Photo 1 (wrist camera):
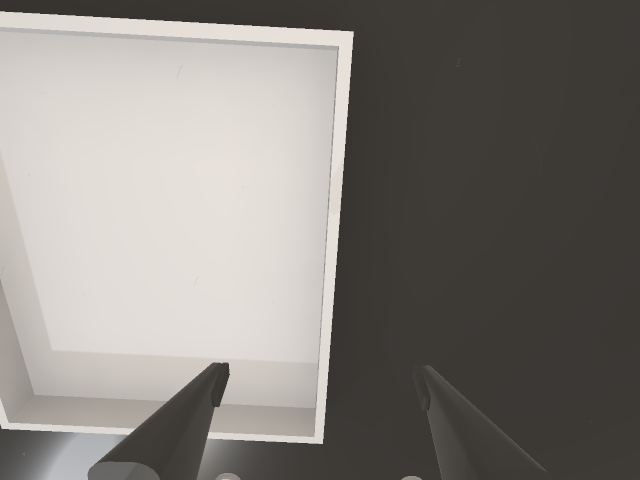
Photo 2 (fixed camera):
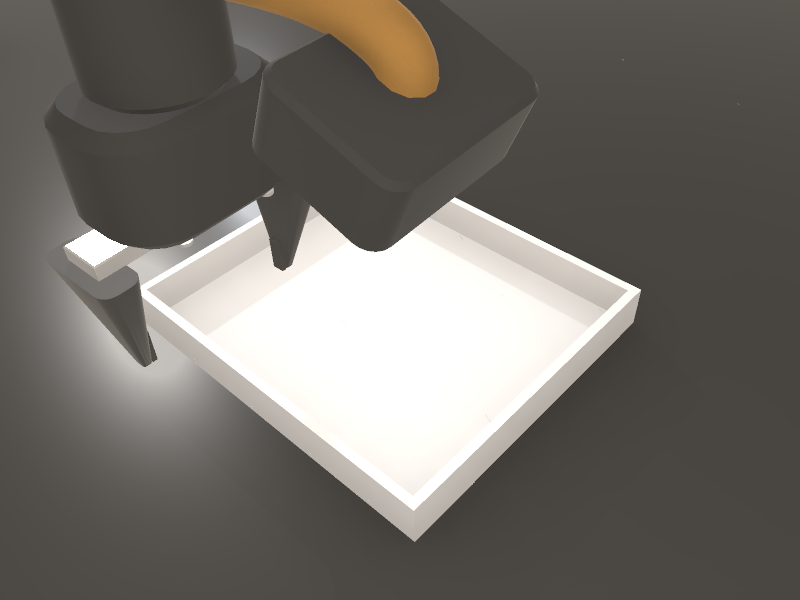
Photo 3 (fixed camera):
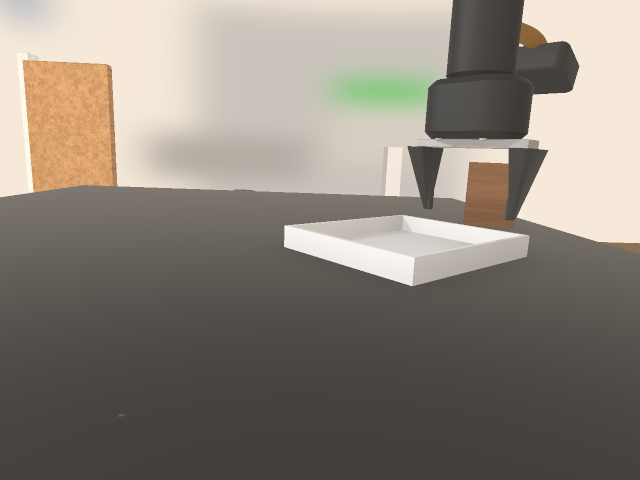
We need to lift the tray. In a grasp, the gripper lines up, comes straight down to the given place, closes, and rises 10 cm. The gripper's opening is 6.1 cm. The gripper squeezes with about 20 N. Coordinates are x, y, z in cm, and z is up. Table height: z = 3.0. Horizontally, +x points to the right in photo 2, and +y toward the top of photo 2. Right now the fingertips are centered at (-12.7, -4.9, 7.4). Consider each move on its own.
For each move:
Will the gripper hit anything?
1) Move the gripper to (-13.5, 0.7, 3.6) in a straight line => Yes.
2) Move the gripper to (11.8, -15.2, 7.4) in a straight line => Yes.
